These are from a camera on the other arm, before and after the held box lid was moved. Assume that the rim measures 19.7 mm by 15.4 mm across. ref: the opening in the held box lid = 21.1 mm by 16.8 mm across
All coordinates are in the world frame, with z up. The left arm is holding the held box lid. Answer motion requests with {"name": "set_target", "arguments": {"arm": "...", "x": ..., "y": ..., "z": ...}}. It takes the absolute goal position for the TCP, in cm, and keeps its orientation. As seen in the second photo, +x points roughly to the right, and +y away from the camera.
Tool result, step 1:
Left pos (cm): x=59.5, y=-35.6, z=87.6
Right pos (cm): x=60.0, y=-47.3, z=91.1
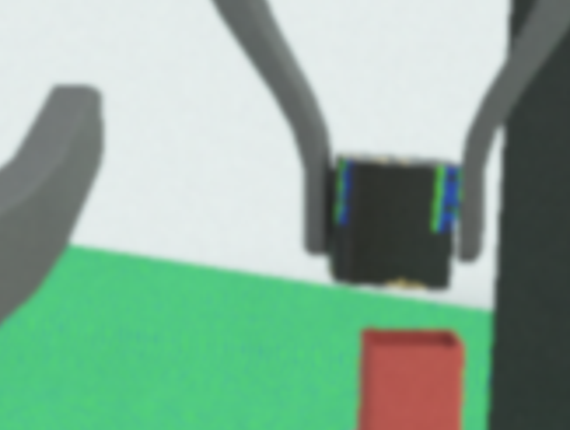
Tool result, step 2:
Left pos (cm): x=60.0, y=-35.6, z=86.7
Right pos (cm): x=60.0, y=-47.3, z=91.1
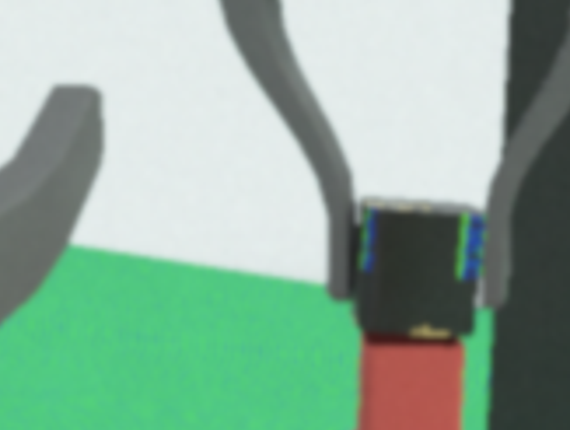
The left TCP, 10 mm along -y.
{"name": "set_target", "arguments": {"arm": "left", "x": 60.0, "y": -36.6, "z": 86.7}}
